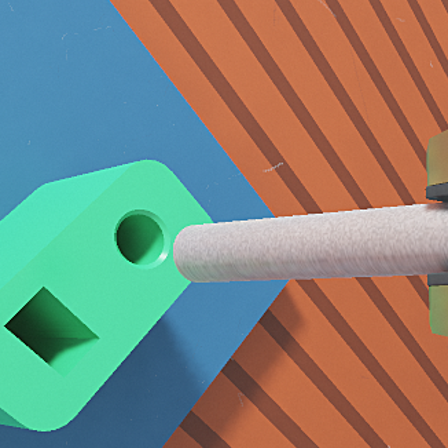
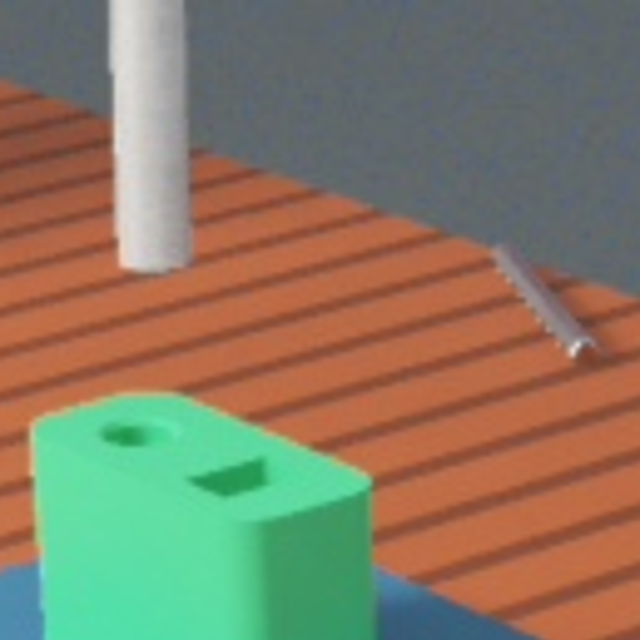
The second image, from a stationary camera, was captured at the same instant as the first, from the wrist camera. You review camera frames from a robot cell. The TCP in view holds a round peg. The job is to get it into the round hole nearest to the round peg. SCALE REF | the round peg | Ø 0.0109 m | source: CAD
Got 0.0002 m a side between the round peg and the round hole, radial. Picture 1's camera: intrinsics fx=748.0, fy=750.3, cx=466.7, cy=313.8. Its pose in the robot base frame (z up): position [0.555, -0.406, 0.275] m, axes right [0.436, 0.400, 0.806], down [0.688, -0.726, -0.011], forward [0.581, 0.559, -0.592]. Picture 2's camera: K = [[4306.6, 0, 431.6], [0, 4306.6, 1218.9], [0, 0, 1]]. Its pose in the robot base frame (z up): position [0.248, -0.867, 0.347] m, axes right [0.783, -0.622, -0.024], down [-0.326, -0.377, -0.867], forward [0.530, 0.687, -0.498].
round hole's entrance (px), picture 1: (143, 239)
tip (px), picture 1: (197, 253)
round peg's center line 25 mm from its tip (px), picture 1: (294, 247)
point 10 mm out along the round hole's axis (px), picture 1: (168, 236)
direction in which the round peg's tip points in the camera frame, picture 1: [-0.86, 0.00, 0.51]
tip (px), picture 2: (154, 262)
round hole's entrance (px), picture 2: (139, 431)
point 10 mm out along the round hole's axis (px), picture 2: (135, 369)
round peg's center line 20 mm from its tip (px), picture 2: (151, 128)
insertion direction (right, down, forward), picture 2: [0.02, 0.87, 0.50]
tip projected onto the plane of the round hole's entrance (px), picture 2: (165, 445)
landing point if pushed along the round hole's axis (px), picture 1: (116, 261)
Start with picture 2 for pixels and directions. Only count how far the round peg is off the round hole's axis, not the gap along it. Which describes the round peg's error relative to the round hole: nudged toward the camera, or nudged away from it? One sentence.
It's nudged toward the camera.
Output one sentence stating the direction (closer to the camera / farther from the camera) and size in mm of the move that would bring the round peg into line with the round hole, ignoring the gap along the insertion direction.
Move it 7.1 mm farther from the camera.
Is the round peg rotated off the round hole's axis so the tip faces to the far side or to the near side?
near side
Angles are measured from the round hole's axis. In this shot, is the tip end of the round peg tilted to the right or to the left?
It's tilted to the left.
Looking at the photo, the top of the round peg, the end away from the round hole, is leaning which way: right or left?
right
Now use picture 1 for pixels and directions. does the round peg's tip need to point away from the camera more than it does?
yes
